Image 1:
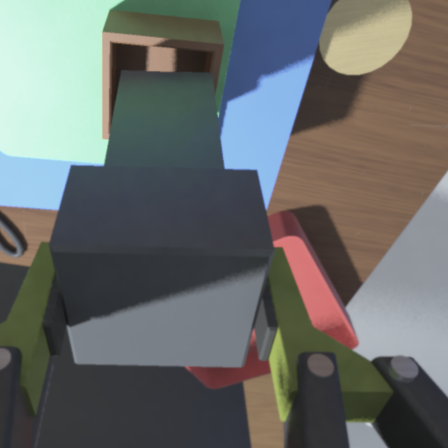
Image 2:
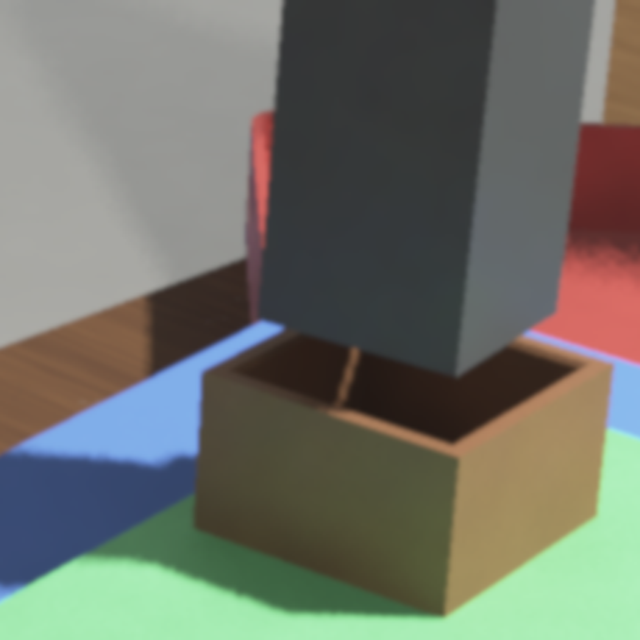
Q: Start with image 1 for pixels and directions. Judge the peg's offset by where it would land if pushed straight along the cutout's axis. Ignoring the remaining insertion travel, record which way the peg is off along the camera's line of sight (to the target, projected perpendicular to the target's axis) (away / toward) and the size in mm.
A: Away, 3.7 mm
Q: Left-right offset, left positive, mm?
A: -2.8 mm
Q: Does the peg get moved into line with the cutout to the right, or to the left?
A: left
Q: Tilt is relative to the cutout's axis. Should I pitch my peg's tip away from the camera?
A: Yes.
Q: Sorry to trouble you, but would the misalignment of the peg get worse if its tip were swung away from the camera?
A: No
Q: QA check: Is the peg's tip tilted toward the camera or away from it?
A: The tip is tilted 1.8° toward the camera.
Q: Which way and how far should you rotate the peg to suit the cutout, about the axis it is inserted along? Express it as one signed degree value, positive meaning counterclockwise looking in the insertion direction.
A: -4.2°
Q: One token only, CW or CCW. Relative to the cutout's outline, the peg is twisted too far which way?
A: CCW
